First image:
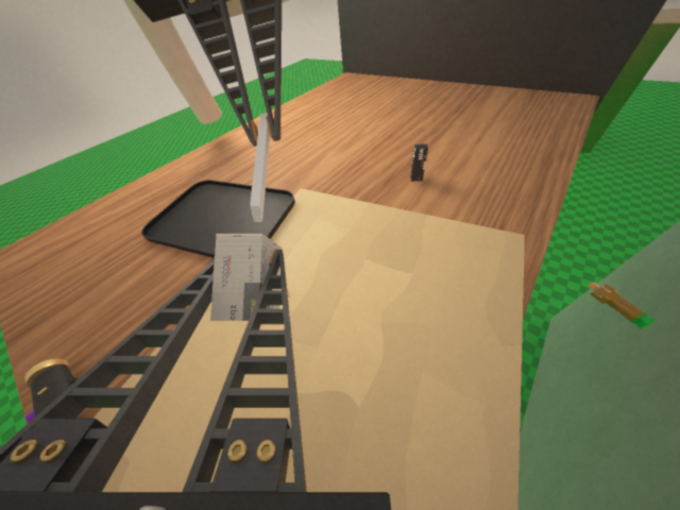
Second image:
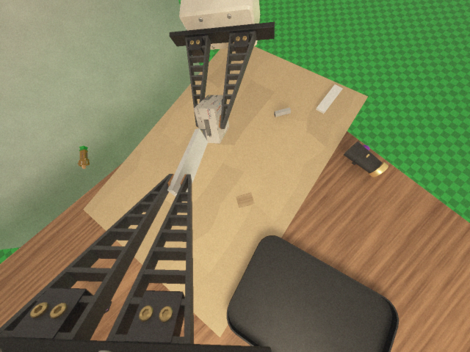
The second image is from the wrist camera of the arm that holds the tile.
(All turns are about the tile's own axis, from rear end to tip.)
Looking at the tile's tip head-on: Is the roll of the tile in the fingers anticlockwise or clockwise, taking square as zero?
clockwise

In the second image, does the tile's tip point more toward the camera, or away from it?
away

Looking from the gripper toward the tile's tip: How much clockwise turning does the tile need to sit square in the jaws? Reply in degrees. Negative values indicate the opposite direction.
+19
